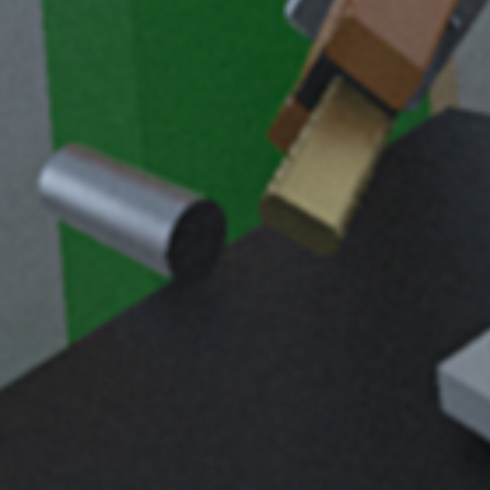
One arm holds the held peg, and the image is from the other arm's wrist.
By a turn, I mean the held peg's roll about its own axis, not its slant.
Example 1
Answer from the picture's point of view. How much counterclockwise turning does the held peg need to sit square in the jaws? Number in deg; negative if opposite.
-10

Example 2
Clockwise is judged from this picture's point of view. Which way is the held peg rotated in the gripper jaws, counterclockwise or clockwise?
counterclockwise
